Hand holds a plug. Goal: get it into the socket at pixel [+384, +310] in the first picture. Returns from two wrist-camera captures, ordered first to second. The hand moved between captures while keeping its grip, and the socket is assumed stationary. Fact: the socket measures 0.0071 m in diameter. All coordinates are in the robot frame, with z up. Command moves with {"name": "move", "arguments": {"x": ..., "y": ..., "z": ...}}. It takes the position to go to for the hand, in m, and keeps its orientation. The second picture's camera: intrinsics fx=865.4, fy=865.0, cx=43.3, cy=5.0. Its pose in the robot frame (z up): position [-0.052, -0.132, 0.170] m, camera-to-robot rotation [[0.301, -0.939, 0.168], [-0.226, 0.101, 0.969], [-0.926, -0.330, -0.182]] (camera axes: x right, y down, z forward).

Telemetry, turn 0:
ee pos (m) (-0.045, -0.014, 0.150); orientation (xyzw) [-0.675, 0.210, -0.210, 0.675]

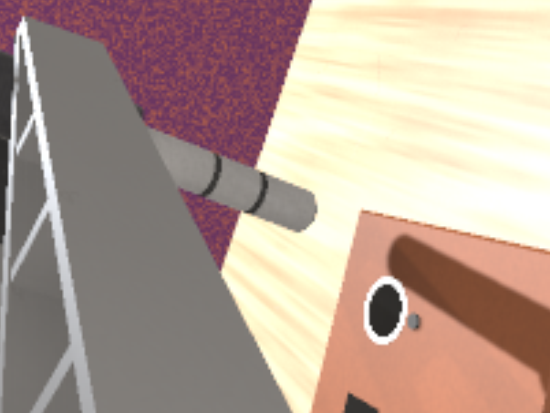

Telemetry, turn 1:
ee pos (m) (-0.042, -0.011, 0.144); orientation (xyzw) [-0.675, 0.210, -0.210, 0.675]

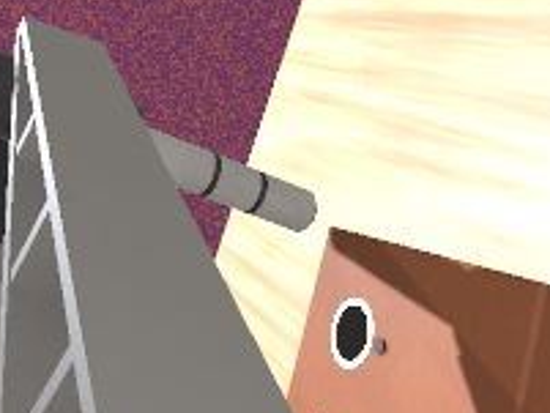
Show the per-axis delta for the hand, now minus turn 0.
(0.003, 0.003, -0.006)

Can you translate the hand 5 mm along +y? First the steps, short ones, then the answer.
Now at (-0.042, -0.011, 0.144)
Move by (0.000, 0.005, 0.000)
x: -0.042 + 0.000 = -0.042
y: -0.011 + 0.005 = -0.006
z: 0.144 + 0.000 = 0.144
Answer: {"name": "move", "arguments": {"x": -0.042, "y": -0.006, "z": 0.144}}

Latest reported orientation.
[-0.675, 0.210, -0.210, 0.675]
